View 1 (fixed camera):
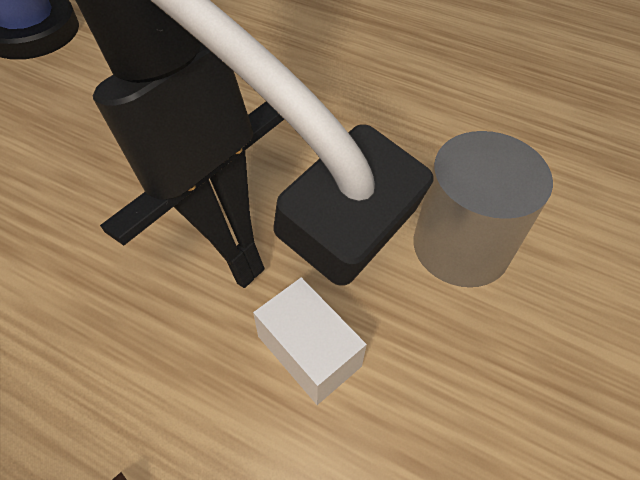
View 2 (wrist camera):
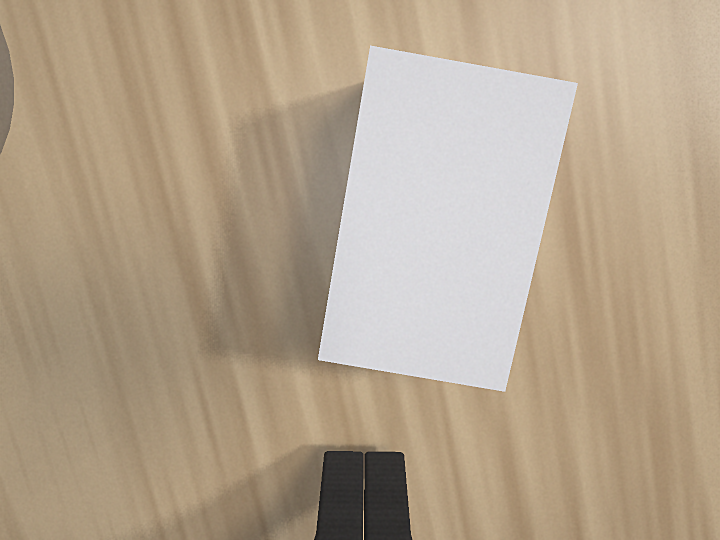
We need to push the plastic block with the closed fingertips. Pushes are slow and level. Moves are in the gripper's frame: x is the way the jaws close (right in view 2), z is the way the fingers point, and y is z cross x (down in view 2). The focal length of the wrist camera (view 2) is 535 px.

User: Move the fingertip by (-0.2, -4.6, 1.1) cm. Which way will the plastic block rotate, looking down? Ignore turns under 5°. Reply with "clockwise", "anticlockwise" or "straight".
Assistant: clockwise
